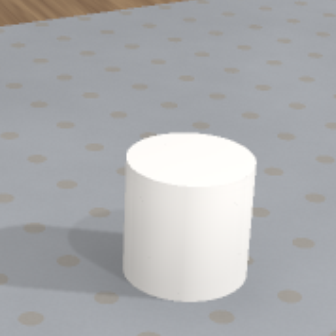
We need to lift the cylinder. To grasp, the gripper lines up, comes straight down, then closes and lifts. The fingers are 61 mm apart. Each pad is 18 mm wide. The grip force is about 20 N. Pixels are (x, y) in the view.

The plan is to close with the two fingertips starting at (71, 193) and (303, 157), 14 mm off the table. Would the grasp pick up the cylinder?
No
